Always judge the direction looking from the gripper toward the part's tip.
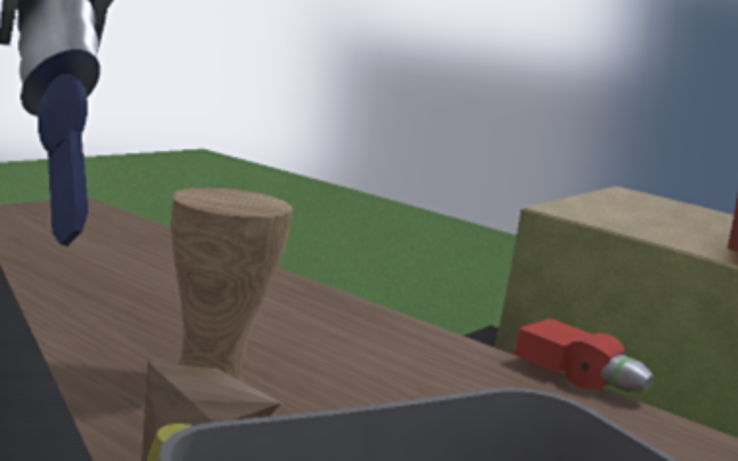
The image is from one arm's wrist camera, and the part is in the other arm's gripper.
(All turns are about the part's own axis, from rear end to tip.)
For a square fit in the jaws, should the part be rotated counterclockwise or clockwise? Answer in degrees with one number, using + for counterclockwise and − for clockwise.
-19
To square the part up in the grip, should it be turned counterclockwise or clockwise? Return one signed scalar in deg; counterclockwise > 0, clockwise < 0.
-19
